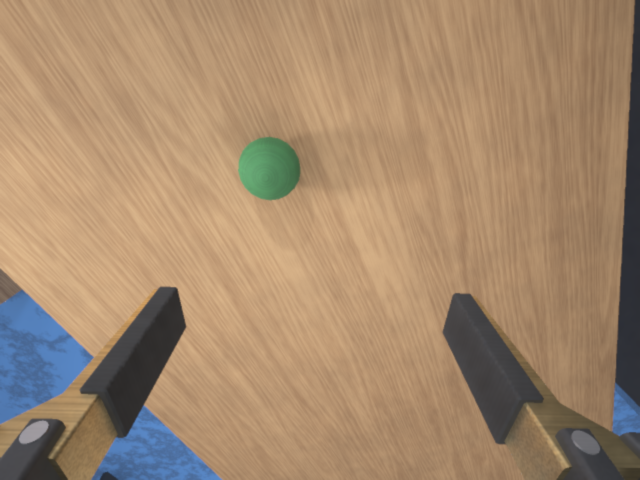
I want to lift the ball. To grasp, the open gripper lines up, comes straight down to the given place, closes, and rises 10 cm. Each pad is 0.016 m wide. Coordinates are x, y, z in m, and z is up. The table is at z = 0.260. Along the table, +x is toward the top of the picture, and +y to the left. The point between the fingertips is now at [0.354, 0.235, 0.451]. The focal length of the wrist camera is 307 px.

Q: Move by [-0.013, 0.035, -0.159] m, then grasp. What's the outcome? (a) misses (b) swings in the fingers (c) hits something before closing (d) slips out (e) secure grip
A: d

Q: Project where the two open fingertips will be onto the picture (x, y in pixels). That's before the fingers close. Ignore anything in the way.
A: [220, 196] and [335, 199]

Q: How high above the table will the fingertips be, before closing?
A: 0.031 m

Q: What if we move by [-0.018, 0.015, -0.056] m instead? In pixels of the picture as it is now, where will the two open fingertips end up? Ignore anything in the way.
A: [202, 267] and [377, 271]

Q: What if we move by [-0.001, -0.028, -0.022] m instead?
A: [268, 276] and [493, 281]
